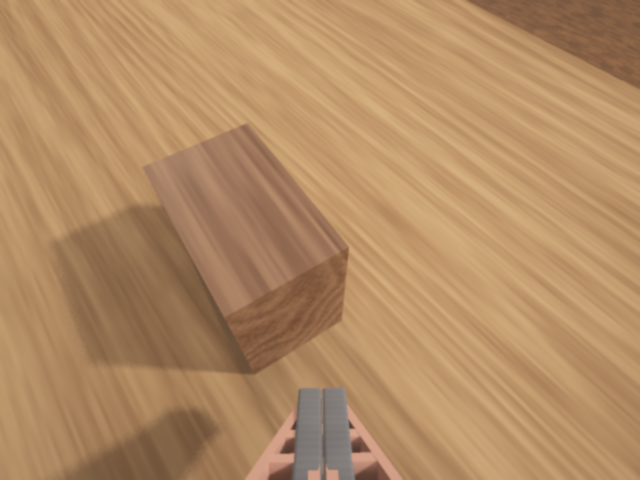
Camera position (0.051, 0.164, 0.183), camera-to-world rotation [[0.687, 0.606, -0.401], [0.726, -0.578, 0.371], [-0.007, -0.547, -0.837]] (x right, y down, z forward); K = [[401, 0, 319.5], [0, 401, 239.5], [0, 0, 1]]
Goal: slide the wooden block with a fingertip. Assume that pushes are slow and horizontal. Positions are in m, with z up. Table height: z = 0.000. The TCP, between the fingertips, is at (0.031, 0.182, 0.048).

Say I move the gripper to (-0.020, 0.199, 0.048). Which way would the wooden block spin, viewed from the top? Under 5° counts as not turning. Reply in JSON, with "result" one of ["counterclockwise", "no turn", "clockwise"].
{"result": "no turn"}

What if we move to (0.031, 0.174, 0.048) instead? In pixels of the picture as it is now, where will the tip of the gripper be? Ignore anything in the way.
(304, 421)

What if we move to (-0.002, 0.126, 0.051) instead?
(105, 452)

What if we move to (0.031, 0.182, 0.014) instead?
(322, 421)

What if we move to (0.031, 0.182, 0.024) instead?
(322, 417)

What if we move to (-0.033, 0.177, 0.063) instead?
(183, 262)
